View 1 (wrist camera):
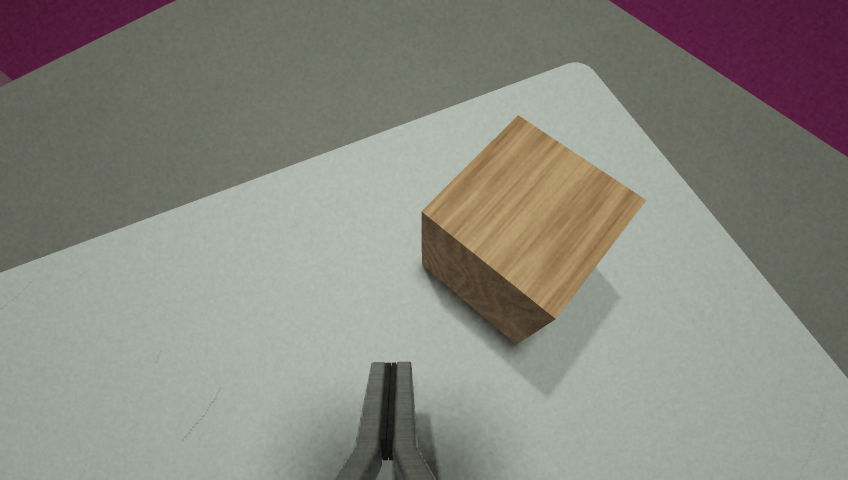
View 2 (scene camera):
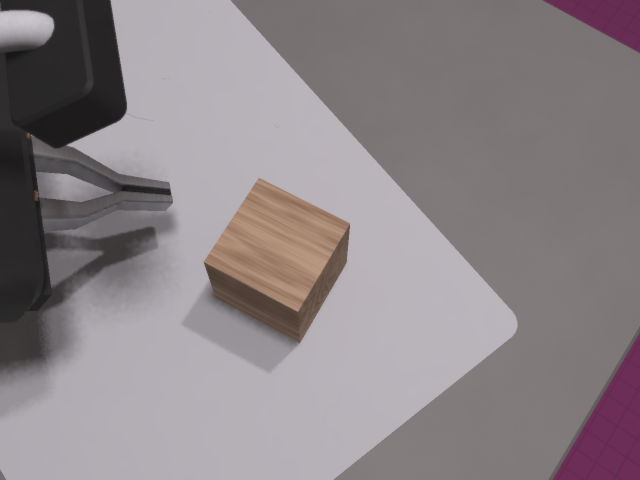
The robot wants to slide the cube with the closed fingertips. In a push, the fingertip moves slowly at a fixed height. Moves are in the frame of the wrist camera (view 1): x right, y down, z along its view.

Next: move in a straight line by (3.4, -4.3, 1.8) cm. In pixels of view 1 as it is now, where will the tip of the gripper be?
(486, 242)

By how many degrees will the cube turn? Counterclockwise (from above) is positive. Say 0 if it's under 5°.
-7

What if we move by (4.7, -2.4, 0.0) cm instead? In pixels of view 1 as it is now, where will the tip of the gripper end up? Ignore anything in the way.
(534, 300)

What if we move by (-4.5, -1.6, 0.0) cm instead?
(258, 324)

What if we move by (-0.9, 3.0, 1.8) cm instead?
(371, 434)
